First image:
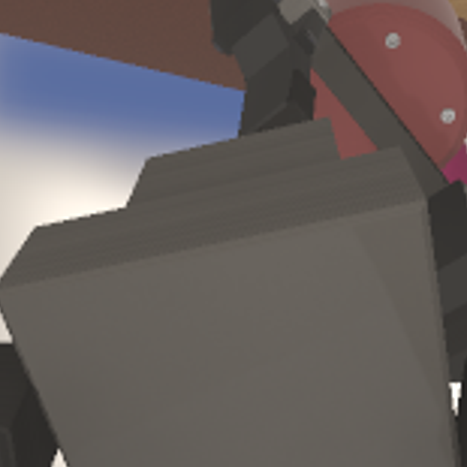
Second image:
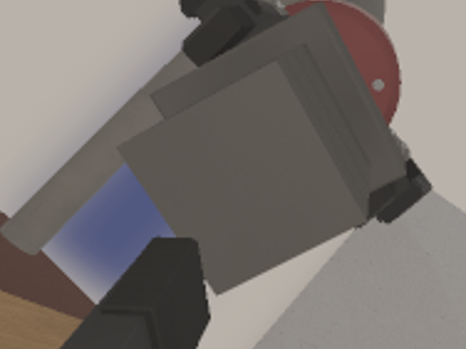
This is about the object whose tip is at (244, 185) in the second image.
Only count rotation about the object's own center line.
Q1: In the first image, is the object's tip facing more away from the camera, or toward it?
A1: Away

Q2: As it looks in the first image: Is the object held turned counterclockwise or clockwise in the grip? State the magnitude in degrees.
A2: Counterclockwise, 14°
